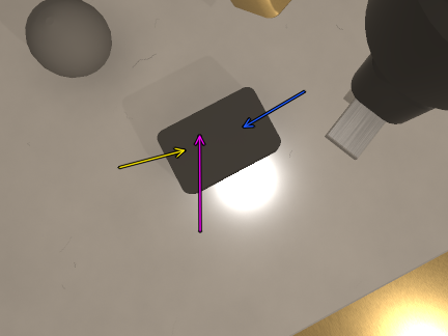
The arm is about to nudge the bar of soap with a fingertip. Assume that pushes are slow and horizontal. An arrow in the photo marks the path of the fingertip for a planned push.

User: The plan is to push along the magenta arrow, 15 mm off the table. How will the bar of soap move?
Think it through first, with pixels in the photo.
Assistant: The push goes from (200, 231) to (199, 136).
In the photo, it goes mostly up.
The center of mass is at (220, 141).
The push's line passes left of the center of mass.
Pushing up, left of the center of mass, turns it clockwise.
Answer: It slides, and turns clockwise by about 45° (seen from above).
